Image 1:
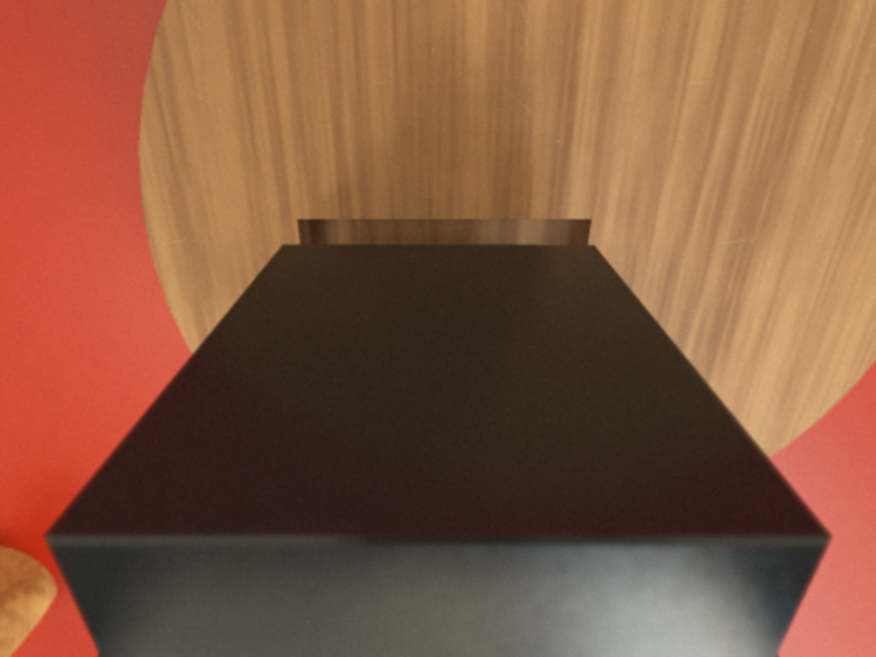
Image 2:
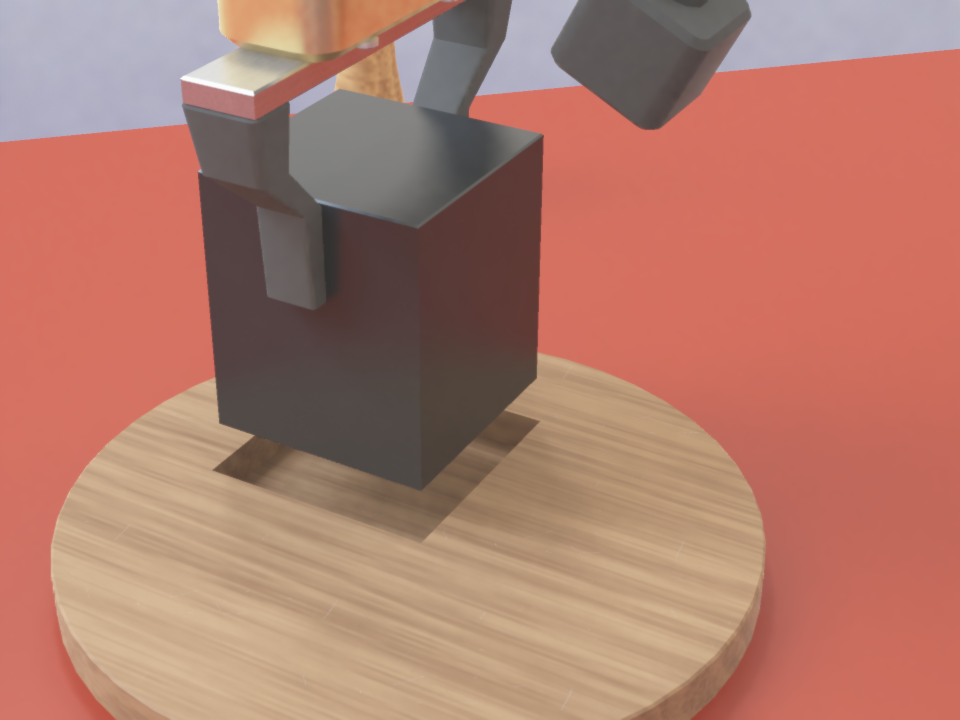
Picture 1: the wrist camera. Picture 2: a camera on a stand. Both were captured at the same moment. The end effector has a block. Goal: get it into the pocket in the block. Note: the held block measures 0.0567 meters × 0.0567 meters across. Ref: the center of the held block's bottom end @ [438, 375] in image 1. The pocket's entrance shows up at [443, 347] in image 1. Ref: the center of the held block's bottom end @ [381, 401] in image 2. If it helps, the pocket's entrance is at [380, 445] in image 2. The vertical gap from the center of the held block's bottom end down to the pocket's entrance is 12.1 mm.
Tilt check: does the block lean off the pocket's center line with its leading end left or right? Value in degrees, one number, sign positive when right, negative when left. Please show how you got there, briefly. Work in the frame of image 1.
Leading end at [438, 375]
50 mm back along its center line: [438, 592]
If it were straight, that would be at [438, 592]
The difference has a component of 0.5 px left
At about 8.1 px/mm, that's 0.5 / 8.1 = 0.1 mm
Its rear end leans asin(0.1 / 50) = 0° that way
Final answer: 0
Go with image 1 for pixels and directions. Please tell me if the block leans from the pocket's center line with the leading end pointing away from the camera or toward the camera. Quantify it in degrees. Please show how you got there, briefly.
Leading end at [438, 375]
50 mm back along its center line: [438, 592]
If it were straight, that would be at [438, 592]
The difference has a component of 0.0 px toward the camera
At about 5.38 px/mm, that's 0.0 / 5.38 = 0.0 mm
Its rear end leans asin(0.0 / 50) = 0° that way
Final answer: 0°
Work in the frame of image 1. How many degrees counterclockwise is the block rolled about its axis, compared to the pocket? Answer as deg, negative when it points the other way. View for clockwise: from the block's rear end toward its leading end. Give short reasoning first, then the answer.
Across its leading end, its midline runs from [301, 375] to [575, 375]
Matched to the pocket, that would run from [301, 375] to [575, 375]
So it's rolled about 0°
Final answer: 0
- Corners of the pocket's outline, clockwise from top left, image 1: [296, 218], [591, 218], [560, 450], [325, 450]
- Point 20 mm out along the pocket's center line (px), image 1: [444, 397]
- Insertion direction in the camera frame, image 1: [0.00, -0.46, 0.89]
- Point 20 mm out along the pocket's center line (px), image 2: [378, 376]
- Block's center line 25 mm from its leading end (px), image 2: [379, 313]
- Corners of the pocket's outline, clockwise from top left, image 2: [211, 470], [345, 362], [540, 421], [421, 543]
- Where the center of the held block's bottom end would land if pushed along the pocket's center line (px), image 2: [382, 442]
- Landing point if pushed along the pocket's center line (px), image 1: [438, 347]
